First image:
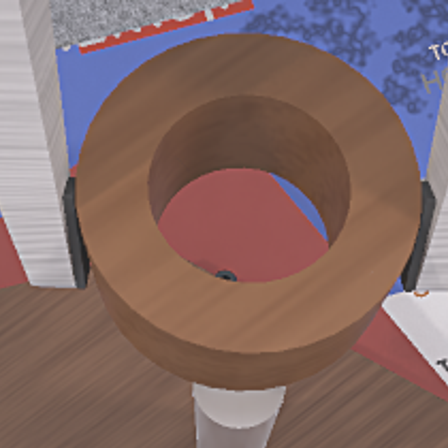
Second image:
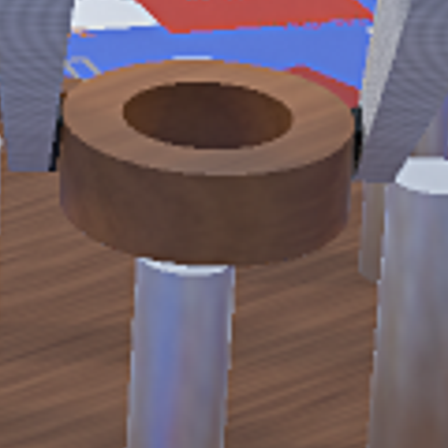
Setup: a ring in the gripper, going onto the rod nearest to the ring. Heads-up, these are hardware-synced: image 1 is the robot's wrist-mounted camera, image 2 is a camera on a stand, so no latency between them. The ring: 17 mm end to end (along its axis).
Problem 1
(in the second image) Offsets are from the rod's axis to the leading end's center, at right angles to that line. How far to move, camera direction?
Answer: 17.9 mm away from the camera.
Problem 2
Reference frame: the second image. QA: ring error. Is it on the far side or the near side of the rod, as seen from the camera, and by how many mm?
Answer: Near side, 17.9 mm
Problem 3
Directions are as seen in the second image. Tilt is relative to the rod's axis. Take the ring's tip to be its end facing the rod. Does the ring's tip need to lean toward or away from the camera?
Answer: It needs to lean toward the camera.
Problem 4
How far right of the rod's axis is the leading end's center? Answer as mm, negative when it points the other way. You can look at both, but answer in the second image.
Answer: 2.5
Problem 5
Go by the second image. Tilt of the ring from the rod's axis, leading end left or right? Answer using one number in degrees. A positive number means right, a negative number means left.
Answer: 1
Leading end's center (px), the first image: [241, 248]
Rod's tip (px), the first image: [239, 382]
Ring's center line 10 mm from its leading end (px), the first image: [246, 214]
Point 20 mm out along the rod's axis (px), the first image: [244, 345]
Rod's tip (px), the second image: [186, 254]
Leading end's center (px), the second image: [203, 205]
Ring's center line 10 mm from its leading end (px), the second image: [205, 153]
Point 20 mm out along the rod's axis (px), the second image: [192, 152]
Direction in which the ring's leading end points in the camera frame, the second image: [0.00, 0.95, 0.32]
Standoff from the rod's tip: 17.5 mm
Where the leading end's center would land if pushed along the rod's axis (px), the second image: [198, 296]
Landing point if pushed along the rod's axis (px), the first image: [237, 292]
